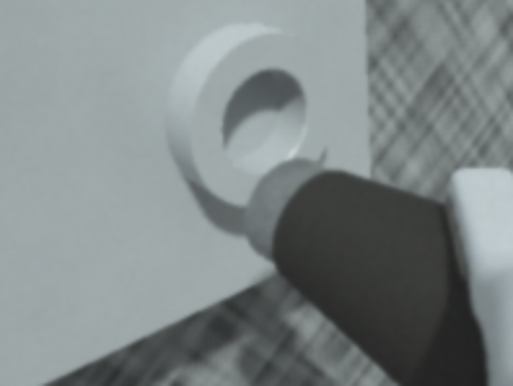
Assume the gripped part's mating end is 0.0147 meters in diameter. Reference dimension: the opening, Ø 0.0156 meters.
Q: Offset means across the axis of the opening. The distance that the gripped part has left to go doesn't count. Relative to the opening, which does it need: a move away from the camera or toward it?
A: away
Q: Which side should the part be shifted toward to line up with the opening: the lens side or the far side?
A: the far side
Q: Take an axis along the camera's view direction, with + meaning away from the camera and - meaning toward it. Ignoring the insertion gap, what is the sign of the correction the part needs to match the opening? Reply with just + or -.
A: +
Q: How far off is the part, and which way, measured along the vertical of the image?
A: 9.6 mm toward the bottom
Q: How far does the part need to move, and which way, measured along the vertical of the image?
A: 9.6 mm toward the top
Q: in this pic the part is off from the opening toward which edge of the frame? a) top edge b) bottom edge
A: b
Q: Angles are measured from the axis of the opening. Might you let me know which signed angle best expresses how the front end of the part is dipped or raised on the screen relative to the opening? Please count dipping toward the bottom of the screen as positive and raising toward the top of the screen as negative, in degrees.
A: -2°
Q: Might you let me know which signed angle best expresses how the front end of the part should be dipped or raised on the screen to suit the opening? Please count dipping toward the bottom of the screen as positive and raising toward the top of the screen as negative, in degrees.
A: +2°
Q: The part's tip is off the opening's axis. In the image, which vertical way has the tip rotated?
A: Up
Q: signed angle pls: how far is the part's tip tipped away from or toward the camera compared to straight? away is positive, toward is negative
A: -5°
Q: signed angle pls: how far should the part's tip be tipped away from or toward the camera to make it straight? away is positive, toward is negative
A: +5°
